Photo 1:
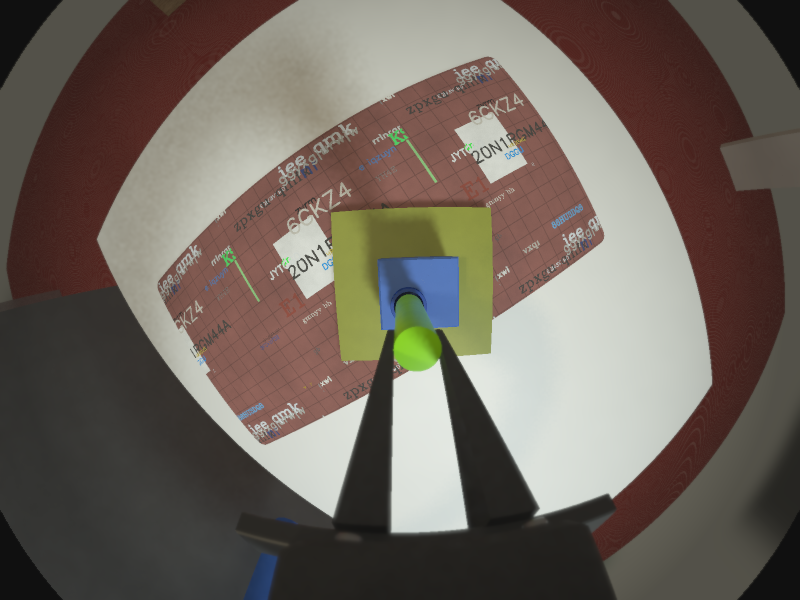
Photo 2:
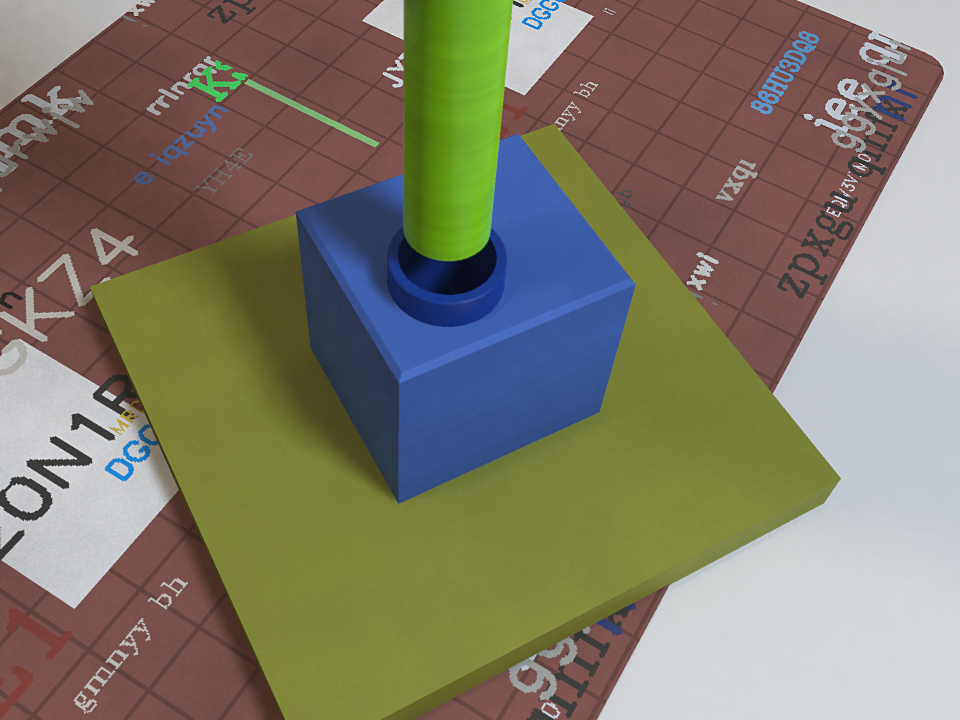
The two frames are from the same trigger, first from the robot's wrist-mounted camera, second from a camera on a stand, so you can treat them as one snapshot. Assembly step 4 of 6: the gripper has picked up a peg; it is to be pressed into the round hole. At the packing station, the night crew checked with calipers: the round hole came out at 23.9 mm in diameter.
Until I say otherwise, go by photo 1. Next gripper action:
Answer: It's lined up and straight, so guide it straight in.
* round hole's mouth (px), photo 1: (408, 306)
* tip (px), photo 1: (409, 307)
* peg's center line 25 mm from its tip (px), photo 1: (410, 314)
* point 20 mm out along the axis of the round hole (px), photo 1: (409, 311)
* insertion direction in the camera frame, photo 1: [-0.01, -0.17, 0.99]
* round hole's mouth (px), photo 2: (447, 255)
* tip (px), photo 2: (446, 227)
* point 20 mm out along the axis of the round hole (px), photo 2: (450, 198)
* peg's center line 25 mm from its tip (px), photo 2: (450, 149)
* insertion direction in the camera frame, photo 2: [-0.07, 0.57, 0.82]
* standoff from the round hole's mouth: 9.3 mm
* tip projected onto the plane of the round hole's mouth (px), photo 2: (445, 253)
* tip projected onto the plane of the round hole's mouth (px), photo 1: (408, 305)

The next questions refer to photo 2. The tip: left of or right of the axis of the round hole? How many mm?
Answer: 0.5 mm left
